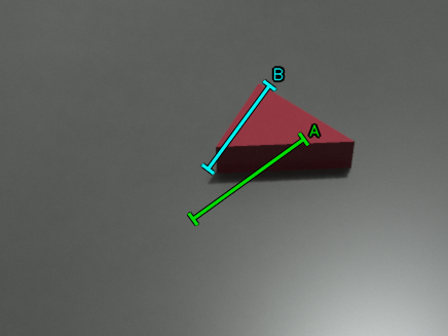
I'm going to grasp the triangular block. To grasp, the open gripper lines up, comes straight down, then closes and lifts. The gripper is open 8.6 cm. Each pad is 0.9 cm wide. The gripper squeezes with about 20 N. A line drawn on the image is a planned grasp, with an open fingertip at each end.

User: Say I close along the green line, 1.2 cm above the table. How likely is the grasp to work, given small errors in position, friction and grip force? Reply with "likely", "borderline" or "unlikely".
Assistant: unlikely
